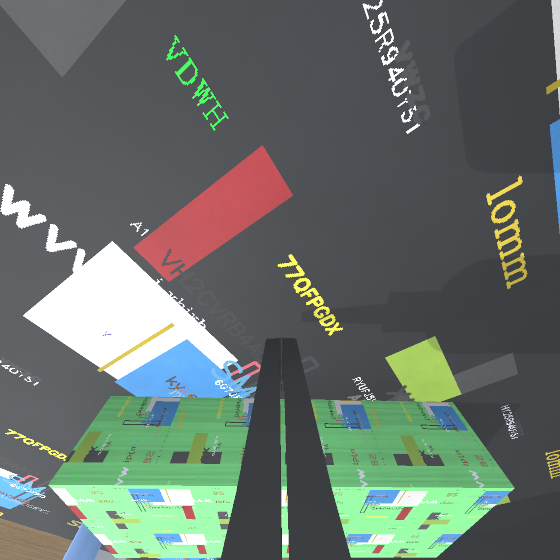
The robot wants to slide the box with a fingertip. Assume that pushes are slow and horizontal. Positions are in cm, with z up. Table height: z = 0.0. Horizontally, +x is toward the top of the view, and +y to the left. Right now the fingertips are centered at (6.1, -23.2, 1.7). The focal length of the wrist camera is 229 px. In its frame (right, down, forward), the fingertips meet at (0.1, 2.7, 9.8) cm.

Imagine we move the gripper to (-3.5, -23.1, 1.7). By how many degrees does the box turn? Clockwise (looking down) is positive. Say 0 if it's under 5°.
0

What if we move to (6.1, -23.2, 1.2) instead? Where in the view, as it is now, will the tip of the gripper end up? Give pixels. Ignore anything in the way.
(281, 334)

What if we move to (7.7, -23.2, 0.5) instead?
(281, 294)

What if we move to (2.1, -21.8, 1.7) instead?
(254, 402)
